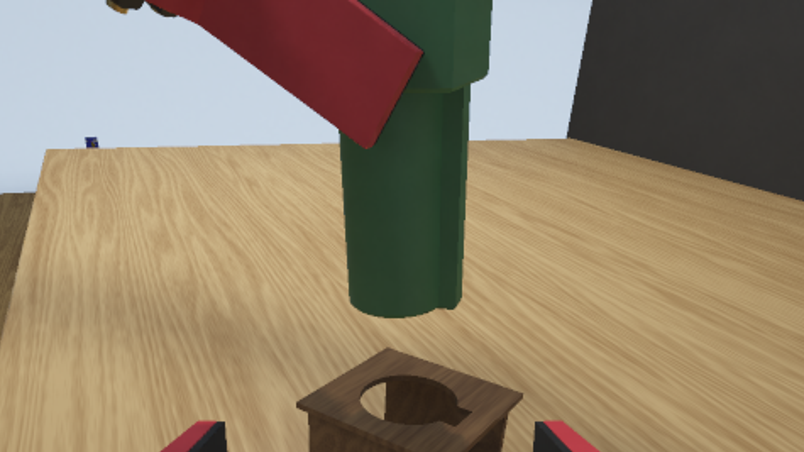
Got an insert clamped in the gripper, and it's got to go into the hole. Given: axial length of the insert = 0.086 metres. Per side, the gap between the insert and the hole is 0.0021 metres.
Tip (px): (397, 301)
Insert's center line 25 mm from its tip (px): (395, 219)
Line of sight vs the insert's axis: 68.7°
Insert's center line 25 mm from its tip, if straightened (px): (401, 219)
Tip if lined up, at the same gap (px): (416, 301)
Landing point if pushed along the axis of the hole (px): (391, 398)
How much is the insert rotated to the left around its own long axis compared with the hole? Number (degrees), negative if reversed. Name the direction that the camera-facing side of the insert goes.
-15.6
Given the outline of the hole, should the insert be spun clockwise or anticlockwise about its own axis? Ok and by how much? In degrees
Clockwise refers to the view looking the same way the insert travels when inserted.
15.6° clockwise
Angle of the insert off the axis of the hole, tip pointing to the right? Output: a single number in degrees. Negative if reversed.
4.2
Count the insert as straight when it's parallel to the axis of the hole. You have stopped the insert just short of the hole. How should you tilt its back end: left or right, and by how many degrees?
Right, 4.2°
